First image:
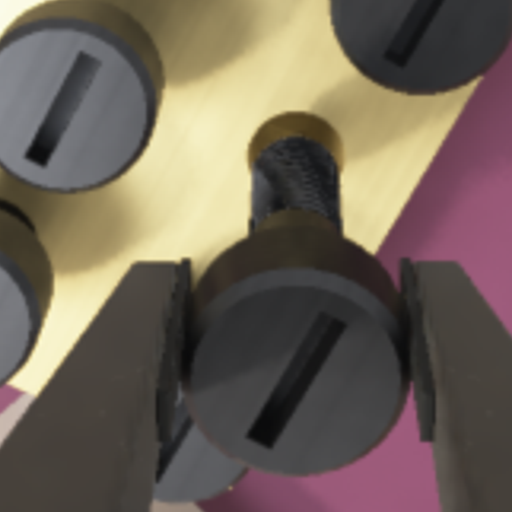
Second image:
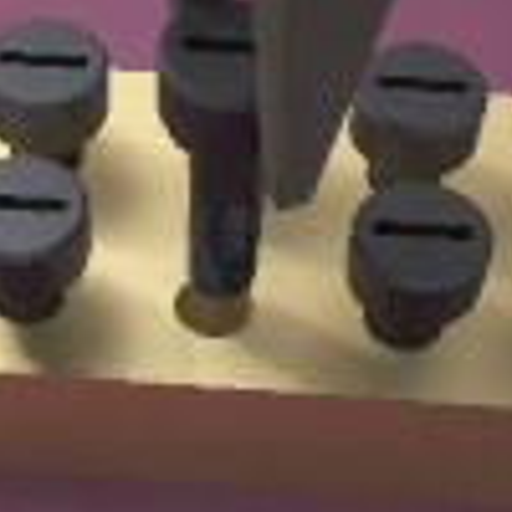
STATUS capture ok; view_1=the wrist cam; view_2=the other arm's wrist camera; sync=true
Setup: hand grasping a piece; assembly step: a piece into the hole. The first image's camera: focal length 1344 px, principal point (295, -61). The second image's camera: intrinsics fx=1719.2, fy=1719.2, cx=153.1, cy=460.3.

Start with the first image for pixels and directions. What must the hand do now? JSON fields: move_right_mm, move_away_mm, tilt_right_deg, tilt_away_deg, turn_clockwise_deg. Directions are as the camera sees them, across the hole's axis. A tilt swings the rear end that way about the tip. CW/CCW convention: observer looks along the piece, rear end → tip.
{"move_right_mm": 0.0, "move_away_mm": 0.7, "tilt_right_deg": 0, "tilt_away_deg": 0, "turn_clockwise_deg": 0}
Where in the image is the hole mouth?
(295, 157)
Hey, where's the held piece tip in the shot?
(295, 174)
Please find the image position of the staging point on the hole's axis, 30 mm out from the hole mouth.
(295, 278)
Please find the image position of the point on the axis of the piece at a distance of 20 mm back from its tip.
(295, 256)
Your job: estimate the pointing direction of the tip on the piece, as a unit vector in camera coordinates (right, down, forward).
[0.00, -0.23, 0.97]
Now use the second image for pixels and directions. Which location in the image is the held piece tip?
(221, 273)
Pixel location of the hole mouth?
(214, 305)
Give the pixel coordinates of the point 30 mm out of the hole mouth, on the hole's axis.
(224, 159)
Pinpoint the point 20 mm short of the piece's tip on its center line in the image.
(227, 175)
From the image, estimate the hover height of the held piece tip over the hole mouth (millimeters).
7
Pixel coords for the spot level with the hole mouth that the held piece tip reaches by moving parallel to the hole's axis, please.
(219, 304)
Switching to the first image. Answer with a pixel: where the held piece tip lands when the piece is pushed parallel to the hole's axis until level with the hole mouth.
(295, 151)
